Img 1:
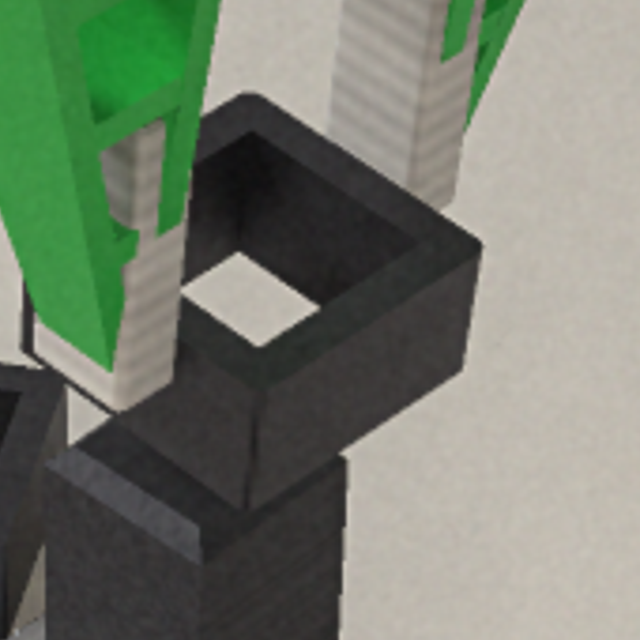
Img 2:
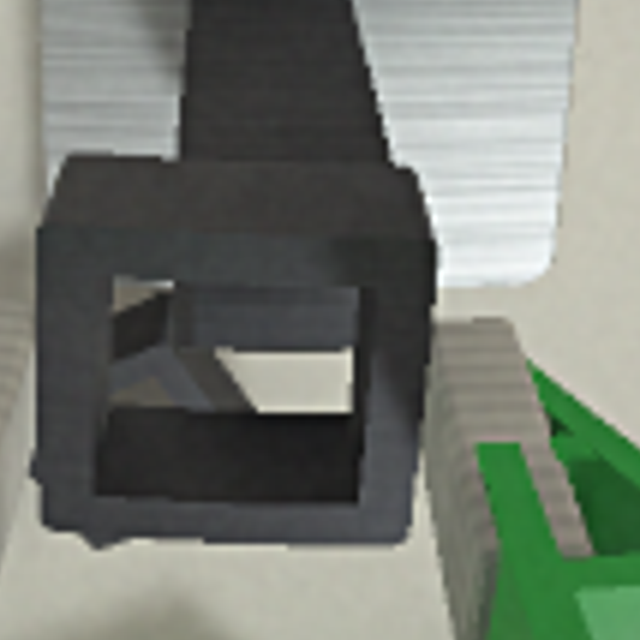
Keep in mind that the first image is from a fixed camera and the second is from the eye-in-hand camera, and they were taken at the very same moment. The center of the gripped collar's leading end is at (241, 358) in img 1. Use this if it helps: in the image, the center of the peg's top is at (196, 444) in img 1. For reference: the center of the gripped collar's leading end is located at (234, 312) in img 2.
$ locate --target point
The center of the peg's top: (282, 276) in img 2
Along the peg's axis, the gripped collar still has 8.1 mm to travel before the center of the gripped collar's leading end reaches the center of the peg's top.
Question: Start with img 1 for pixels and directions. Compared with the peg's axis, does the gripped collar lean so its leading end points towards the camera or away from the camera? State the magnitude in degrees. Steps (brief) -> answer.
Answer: Leading end at (241, 358)
10 mm back along its center line: (251, 270)
If it were straight, that would be at (244, 268)
The difference has a component of 1.7 px towards the camera
At about 7.48 px/mm, that's 1.7 / 7.48 = 0.2 mm
Its tail end leans asin(0.2 / 10) = 1° that way, so its leading end points away from the camera
So: 1° away
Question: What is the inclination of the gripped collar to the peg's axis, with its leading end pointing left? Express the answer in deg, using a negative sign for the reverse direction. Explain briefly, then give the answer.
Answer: Leading end at (241, 358)
10 mm back along its center line: (251, 270)
If it were straight, that would be at (244, 268)
The difference has a component of 7.1 px right
At about 11.72 px/mm, that's 7.1 / 11.72 = 0.6 mm
Its tail end leans asin(0.6 / 10) = 3° that way, so its leading end points left
So: 3
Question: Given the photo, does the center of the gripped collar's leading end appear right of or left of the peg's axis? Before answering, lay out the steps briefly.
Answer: Leading end at (241, 358), peg at (196, 444)
Gap along the axis ≈ 8.1 mm
Pushed straight on, it lands at (239, 428)
Its miss has a component of 43.0 px right
Scale that way ≈ 11.31 px/mm
Offset = 43.0 / 11.31 = 3.8 mm
So: right
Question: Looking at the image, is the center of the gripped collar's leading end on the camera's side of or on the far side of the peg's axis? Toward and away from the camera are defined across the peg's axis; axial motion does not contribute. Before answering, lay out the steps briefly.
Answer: Img 1: leading end at (241, 358), peg at (196, 444)
Img 2: leading end at (234, 312), peg at (282, 276)
Let g be the gap along the axis, d the offset away from img 1's camera, and s the offset to the right in img 1
s ≈ 3.8 mm
In img 1 it looks 7.6 mm out along the axis: 0.75 g + 0.66 d = 7.6
In img 2 it looks -4.1 mm across the axis (right is positive): -0.8 d - 0.6 s = -4.1
Solving: g = 8.1 mm, d = 2.3 mm
So: far side
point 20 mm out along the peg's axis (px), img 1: (199, 267)
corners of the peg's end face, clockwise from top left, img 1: (74, 446), (192, 365), (317, 443), (200, 527)
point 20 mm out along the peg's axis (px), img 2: (292, 407)
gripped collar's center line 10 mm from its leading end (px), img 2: (231, 373)
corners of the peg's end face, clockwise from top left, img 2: (196, 201), (374, 202), (365, 345), (195, 344)
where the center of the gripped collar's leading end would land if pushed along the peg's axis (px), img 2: (234, 264)
